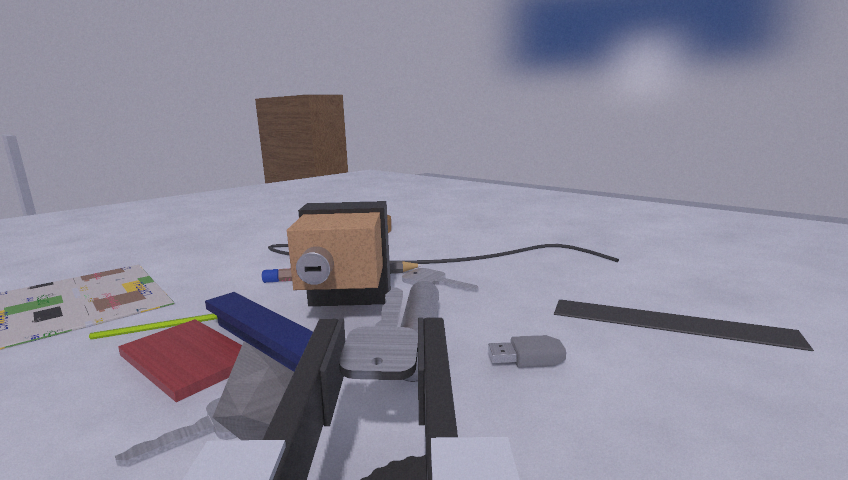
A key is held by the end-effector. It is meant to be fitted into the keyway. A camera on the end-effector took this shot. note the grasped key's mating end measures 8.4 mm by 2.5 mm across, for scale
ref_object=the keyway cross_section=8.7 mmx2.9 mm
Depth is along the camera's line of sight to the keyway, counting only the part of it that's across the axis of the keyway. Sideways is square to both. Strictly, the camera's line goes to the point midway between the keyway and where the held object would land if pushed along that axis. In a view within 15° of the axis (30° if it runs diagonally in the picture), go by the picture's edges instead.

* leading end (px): (394, 289)
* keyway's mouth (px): (312, 268)
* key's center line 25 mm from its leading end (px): (387, 319)
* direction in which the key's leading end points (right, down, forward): [0.05, -0.38, 0.92]
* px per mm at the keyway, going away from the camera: 1.8
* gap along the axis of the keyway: 35 mm
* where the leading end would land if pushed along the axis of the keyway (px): (397, 264)

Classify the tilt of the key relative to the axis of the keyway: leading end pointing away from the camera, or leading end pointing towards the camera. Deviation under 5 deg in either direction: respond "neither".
towards

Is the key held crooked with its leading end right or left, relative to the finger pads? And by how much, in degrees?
3.6 deg right

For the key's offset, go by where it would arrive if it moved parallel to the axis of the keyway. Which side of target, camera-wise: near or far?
Near.

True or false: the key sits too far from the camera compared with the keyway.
False

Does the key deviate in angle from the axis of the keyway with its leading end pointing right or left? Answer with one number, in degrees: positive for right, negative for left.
0.7

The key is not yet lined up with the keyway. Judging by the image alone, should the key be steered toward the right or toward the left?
Toward the left
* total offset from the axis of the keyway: 45 mm
